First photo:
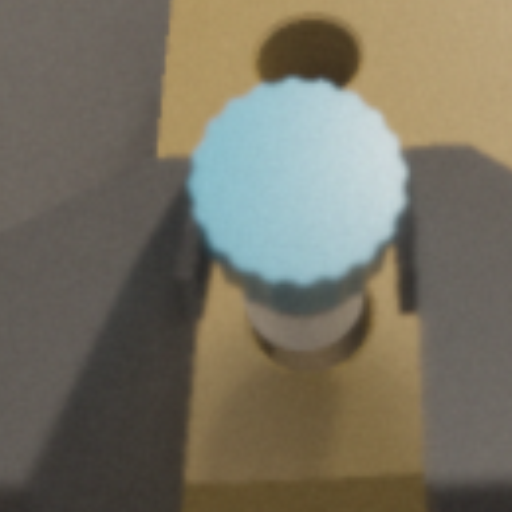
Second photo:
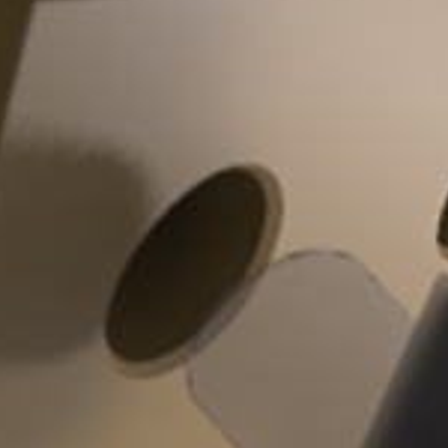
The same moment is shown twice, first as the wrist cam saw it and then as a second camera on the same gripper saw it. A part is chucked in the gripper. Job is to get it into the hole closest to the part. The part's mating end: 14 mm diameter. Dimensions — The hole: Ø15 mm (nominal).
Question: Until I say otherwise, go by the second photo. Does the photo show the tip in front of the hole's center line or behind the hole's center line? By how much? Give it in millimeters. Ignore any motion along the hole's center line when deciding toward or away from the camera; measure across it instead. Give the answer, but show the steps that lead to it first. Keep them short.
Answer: The second photo: tip at (272, 325), hole at (198, 273)
The first photo: tip at (303, 293), hole at (310, 314)
Let g be the gap along the axis, d the offset away from the second photo's camera, and s the offset downward in the second photo
s ≈ 0.0 mm
In the second photo it looks 5.5 mm out along the axis: 0.89 g + 0.45 d = 5.5
In the first photo it looks -0.1 mm across the axis (right is positive): 0.71 d + 0.7 s = -0.1
Solving: g = 6.3 mm, d = -0.1 mm
So: 0.1 mm in front
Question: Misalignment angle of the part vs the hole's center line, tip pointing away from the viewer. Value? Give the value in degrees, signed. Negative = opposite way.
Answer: 7
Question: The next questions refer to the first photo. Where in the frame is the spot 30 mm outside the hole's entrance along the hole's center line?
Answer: (276, 188)
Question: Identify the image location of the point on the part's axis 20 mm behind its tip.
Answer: (300, 247)
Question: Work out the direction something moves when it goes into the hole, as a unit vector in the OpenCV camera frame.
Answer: [0.01, 0.54, 0.84]
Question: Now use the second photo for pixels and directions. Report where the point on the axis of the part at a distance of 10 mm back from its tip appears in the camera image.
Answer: (368, 429)
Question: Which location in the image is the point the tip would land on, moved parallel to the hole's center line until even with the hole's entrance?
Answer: (197, 272)
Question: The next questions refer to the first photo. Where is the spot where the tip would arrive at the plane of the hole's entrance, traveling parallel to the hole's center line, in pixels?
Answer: (309, 315)
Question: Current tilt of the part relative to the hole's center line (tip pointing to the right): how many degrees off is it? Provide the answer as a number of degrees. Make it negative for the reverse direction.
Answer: -3
